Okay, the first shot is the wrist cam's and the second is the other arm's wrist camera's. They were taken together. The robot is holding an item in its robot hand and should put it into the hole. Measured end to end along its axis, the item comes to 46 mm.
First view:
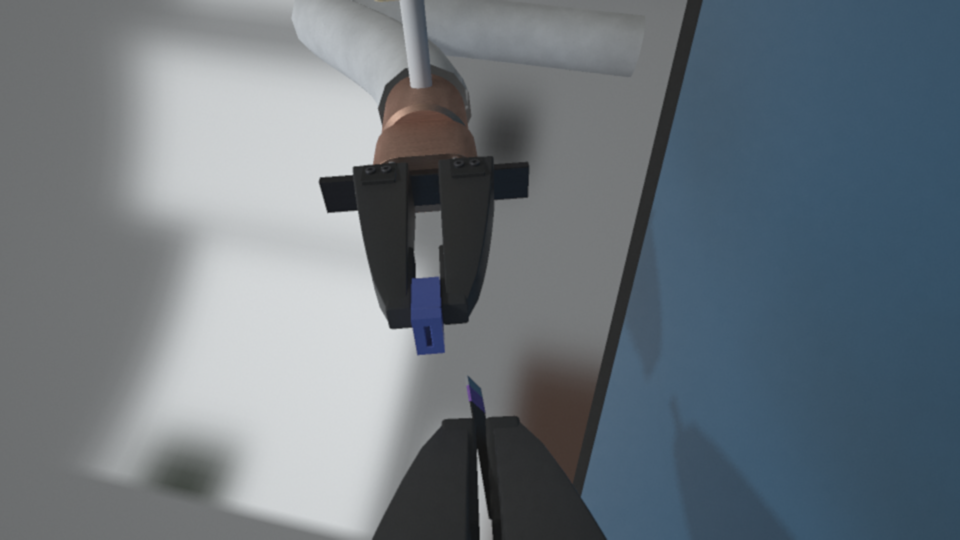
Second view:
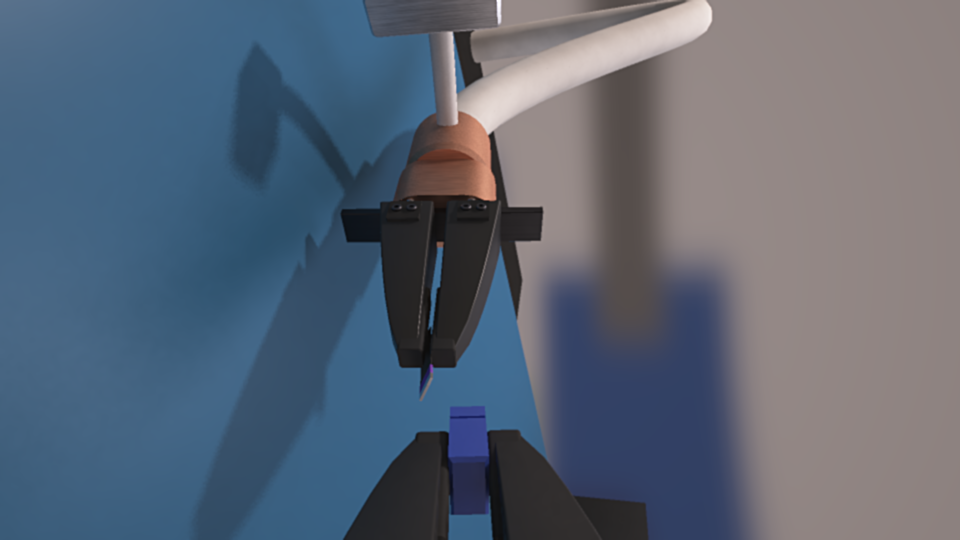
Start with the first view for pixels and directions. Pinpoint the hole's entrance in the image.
(428, 337)
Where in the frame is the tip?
(473, 382)
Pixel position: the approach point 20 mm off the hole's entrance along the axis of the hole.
(429, 380)
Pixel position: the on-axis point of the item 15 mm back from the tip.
(479, 421)
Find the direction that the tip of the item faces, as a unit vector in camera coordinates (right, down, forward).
[-0.14, -0.67, 0.73]
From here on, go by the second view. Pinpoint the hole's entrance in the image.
(468, 433)
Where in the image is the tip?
(426, 389)
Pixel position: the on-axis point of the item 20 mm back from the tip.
(426, 363)
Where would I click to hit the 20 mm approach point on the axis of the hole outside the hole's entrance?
(467, 397)
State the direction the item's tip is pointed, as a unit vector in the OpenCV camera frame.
[0.08, 0.28, -0.96]
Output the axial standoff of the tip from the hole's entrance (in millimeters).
23
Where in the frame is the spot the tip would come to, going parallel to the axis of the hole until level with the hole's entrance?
(421, 430)
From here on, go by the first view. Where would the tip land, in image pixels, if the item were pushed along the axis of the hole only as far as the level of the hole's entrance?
(468, 331)
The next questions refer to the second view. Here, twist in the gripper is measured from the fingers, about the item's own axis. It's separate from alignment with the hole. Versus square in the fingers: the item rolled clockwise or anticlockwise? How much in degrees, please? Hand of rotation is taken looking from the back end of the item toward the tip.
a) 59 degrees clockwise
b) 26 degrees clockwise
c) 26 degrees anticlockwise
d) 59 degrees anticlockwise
c
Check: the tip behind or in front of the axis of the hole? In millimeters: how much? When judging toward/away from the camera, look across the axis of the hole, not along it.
0 mm
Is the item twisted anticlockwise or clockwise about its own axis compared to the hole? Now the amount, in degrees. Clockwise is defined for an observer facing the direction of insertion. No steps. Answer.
26 degrees anticlockwise
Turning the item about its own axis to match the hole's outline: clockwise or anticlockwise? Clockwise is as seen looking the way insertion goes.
clockwise
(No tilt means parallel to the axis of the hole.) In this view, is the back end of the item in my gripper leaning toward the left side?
Yes
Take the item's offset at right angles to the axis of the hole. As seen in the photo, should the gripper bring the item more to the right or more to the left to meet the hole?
It should bring it more to the right.
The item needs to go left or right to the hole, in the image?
Right
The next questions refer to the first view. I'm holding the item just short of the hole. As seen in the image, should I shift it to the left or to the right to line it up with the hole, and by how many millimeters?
To the left, 15 mm
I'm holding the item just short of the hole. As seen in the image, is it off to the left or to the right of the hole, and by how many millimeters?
To the right, 15 mm
